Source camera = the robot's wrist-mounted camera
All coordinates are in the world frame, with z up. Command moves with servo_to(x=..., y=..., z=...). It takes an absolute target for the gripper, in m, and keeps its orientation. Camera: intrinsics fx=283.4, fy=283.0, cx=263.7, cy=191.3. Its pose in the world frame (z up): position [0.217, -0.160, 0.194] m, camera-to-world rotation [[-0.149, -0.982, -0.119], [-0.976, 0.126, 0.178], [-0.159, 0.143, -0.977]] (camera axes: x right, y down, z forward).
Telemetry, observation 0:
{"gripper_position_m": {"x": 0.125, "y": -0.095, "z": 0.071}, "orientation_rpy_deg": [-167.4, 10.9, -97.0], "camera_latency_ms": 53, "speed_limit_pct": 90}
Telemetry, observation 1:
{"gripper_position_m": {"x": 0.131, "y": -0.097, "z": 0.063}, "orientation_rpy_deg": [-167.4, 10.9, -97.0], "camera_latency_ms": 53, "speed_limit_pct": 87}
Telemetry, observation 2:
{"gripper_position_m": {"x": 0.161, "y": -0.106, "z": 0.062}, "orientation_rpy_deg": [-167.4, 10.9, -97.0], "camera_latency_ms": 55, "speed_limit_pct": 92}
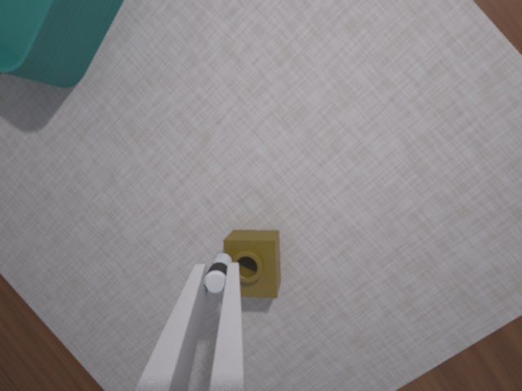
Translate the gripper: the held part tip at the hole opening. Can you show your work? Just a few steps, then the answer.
Now at {"x": 0.161, "y": -0.106, "z": 0.062}
Move by {"x": -0.006, "y": -0.013, "z": -0.003}
x: 0.161 - 0.006 = 0.155
y: -0.106 - 0.013 = -0.119
z: 0.062 - 0.003 = 0.059
Final answer: servo_to(x=0.155, y=-0.119, z=0.059)

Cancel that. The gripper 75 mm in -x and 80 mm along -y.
servo_to(x=0.086, y=-0.186, z=0.062)

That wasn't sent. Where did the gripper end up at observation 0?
{"x": 0.125, "y": -0.095, "z": 0.071}
